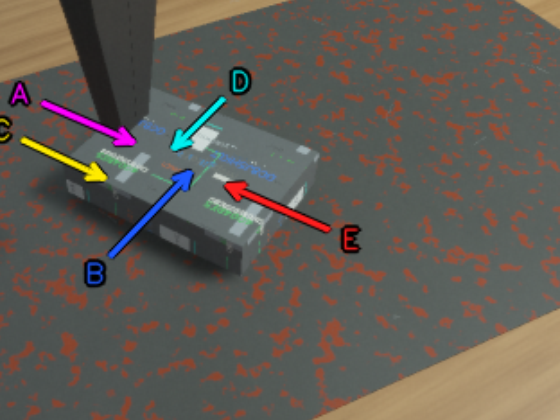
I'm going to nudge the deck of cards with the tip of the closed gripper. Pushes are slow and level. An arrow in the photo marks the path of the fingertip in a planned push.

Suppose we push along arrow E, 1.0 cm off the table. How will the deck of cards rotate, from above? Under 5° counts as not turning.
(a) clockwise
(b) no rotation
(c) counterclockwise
b
